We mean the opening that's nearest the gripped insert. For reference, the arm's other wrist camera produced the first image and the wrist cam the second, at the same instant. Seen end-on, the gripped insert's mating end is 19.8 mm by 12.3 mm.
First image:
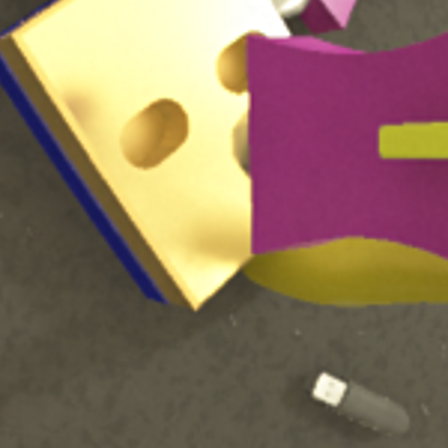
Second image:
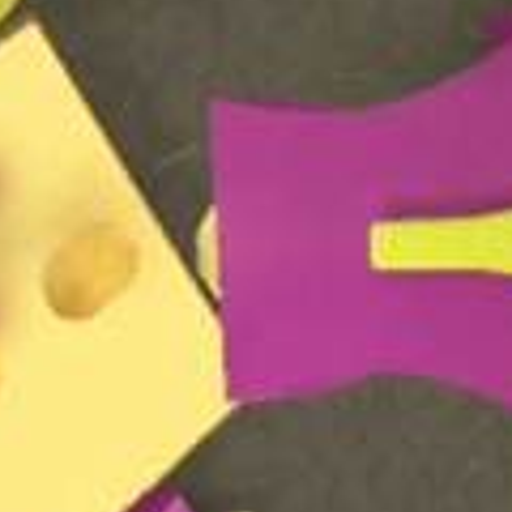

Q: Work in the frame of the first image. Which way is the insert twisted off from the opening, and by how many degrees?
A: Counterclockwise, 56°
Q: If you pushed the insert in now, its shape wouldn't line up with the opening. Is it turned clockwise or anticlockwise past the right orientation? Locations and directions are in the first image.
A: It's turned anticlockwise past it.
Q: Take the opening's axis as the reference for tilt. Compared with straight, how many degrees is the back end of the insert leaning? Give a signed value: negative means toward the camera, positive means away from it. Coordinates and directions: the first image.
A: +2°
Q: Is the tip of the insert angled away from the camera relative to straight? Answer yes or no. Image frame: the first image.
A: no
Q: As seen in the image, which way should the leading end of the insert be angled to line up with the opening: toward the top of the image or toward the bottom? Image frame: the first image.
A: bottom
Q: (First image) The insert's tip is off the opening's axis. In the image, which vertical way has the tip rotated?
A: Up
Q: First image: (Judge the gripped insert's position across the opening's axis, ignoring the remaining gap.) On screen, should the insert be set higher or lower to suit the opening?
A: higher
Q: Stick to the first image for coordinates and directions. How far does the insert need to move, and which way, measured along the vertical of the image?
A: 3.7 mm toward the top
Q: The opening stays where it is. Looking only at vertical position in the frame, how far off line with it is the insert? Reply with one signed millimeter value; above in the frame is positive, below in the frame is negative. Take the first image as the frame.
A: -3.7 mm
